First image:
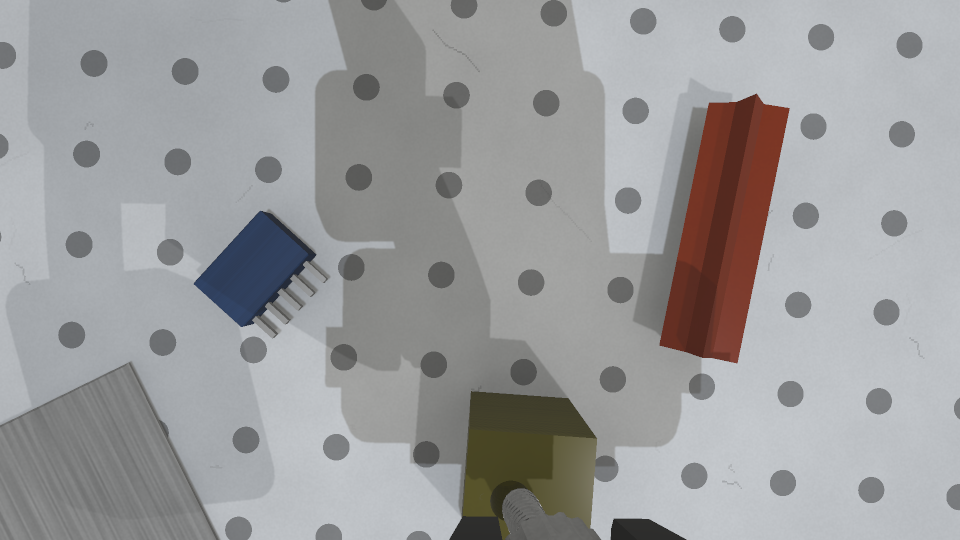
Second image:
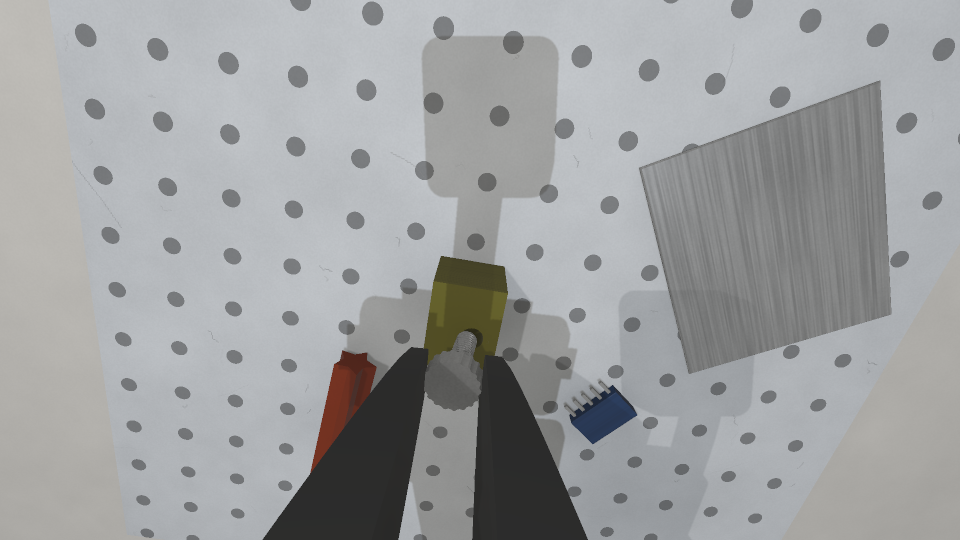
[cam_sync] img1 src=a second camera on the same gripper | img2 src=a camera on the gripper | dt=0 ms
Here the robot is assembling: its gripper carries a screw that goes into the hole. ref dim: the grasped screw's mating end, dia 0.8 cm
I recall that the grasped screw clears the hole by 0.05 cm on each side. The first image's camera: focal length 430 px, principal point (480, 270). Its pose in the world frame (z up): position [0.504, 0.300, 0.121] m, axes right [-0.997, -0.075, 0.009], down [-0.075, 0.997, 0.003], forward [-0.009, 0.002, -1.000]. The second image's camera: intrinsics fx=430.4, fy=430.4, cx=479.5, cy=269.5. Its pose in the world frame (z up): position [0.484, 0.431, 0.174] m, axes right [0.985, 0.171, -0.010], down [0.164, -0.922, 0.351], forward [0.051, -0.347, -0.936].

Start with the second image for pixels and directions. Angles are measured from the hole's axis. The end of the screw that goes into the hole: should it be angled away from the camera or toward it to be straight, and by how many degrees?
Away from the camera, 2.8°
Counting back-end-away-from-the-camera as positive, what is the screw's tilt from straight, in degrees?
2.8 degrees
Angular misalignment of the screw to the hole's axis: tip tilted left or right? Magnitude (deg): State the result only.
Right, 7.7°
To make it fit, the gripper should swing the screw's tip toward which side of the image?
Left
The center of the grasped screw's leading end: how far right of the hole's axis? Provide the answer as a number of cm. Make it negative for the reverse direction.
-0.2
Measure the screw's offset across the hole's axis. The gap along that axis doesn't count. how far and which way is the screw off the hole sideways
2 mm left
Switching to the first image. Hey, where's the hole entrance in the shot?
(510, 501)
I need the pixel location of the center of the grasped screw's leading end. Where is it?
(519, 506)
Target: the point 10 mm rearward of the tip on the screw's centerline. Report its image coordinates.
(532, 532)
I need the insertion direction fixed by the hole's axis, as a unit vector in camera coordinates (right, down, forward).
[-0.01, 0.00, 1.00]
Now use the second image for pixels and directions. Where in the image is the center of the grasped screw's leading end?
(466, 339)
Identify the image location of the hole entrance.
(471, 338)
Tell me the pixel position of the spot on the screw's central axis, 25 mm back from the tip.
(453, 380)
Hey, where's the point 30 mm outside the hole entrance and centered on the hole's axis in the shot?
(468, 385)
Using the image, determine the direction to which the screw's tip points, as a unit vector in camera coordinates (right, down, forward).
[0.15, -0.38, 0.91]
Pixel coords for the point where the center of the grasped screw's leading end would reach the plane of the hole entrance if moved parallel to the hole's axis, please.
(466, 337)
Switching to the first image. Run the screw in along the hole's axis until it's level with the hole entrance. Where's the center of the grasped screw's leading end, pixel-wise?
(519, 502)
